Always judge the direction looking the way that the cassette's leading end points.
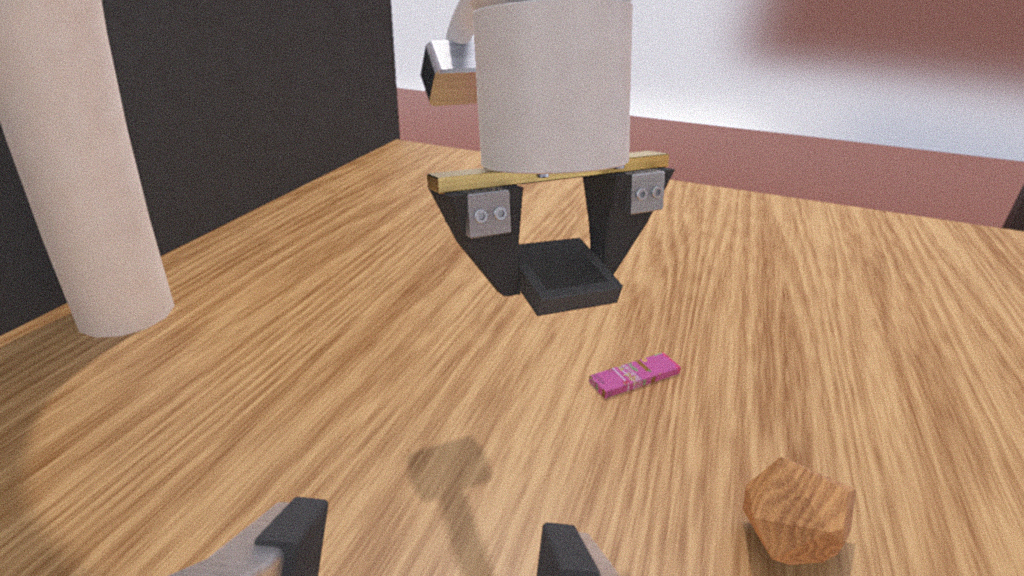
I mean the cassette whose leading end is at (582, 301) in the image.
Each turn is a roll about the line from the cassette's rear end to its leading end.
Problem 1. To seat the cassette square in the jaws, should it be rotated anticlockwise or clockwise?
clockwise

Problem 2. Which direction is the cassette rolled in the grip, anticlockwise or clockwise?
anticlockwise
